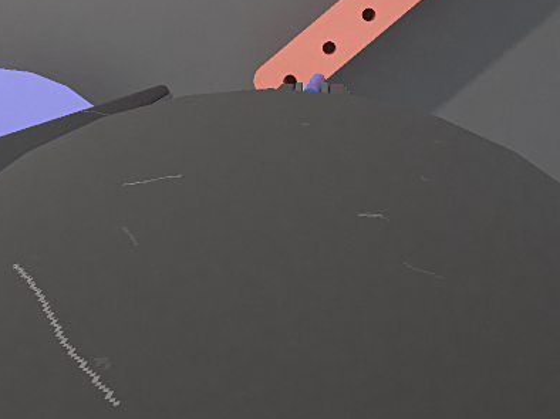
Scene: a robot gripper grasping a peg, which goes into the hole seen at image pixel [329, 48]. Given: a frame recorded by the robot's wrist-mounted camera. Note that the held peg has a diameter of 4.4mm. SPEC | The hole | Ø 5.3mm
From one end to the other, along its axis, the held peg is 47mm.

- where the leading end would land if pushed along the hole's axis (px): [319, 66]
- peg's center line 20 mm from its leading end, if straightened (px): [317, 86]
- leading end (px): [318, 80]
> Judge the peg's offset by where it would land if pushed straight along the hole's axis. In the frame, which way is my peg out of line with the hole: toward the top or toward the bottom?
bottom
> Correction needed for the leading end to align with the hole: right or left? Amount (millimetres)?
3.6 mm right
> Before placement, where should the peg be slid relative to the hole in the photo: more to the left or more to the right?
It should be slid more to the right.
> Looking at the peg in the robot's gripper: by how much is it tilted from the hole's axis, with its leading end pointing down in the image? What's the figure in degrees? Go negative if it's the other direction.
0
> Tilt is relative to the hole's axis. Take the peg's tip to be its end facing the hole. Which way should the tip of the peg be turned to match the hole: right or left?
Left
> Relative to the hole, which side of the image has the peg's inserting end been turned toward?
Right
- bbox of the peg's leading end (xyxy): [310, 72, 325, 87]
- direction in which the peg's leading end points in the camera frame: [0.03, -0.06, 1.00]
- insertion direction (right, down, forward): [0.00, -0.06, 1.00]
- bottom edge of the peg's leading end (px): [318, 87]
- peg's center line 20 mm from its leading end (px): [315, 86]
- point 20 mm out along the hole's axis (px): [329, 50]
